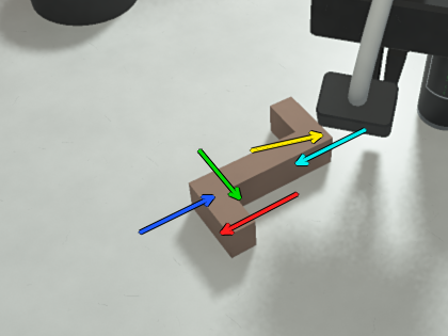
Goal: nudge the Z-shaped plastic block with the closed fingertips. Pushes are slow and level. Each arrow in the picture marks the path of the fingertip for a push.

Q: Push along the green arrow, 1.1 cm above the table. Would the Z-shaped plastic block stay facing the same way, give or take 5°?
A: No.
